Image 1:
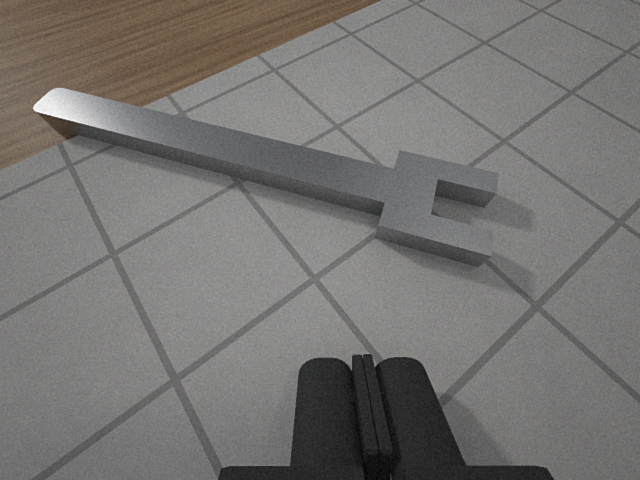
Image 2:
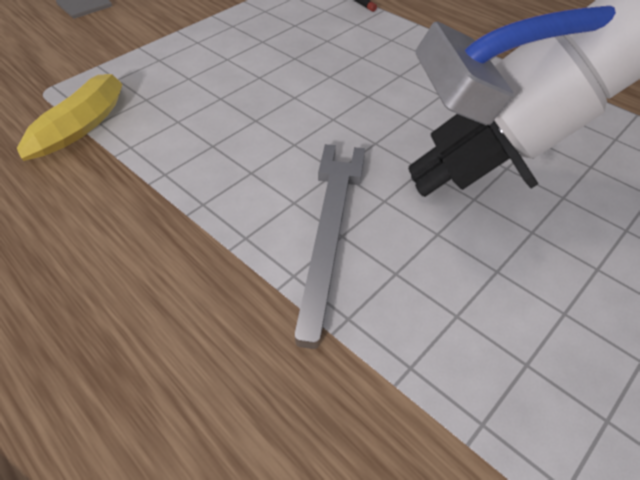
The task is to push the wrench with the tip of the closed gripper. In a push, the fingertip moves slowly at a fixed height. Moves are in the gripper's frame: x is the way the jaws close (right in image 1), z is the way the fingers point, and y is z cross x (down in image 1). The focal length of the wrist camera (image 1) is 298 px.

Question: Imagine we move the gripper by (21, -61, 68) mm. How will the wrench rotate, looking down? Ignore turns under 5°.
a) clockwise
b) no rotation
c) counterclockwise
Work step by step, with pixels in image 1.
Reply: The push goes from (361, 371) to (399, 124).
In image 1, it goes mostly up.
The center of mass is at (264, 161).
The push's line passes right of the center of mass.
Pushing up, right of the center of mass, turns it counterclockwise.
Answer: c

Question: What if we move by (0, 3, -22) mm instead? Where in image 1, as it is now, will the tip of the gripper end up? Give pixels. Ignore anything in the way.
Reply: (372, 466)
